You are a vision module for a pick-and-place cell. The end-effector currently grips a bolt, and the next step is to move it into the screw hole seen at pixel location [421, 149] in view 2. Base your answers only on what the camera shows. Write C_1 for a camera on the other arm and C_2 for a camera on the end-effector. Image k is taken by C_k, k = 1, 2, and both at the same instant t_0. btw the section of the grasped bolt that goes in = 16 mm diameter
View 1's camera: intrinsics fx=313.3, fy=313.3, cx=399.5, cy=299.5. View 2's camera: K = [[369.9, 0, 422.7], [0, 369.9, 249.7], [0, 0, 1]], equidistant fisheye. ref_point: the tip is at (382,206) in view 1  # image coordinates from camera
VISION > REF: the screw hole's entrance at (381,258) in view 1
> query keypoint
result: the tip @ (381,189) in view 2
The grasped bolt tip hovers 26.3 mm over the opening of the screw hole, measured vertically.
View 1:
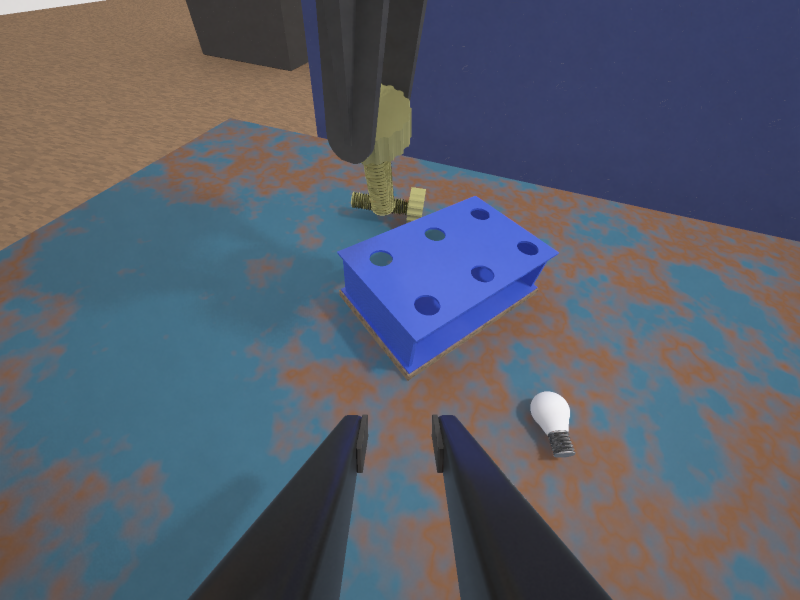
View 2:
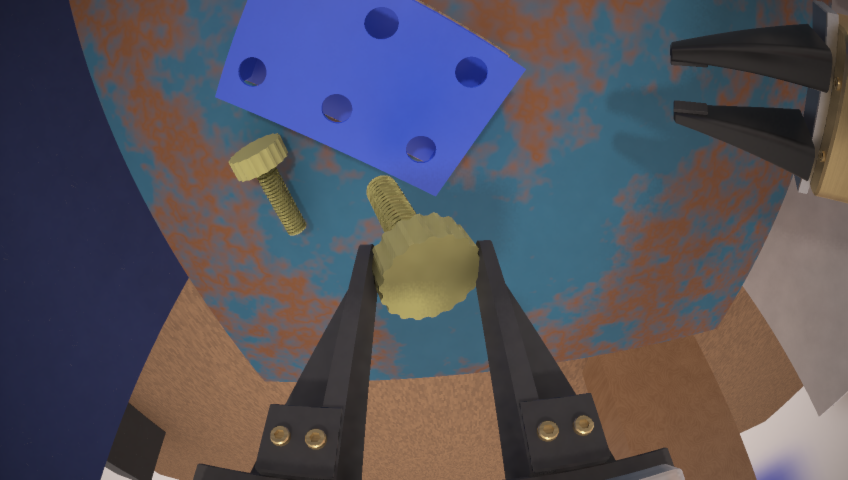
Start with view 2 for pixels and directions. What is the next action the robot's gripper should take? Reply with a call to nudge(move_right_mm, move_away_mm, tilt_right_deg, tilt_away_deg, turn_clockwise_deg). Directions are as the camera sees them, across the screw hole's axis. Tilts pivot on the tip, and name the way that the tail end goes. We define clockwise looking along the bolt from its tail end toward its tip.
nudge(18.8, -10.6, -19, 3, 0)
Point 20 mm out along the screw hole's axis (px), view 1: (382,234)
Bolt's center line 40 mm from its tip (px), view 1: (376,159)
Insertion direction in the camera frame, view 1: [-0.08, 0.64, 0.77]
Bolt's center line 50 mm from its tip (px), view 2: (415,248)
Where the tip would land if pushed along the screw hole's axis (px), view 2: (385,164)
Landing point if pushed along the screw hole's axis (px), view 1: (381,237)

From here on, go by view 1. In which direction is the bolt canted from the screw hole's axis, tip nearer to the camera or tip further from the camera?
Further

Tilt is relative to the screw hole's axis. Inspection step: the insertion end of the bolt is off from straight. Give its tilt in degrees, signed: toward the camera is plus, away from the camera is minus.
-18°
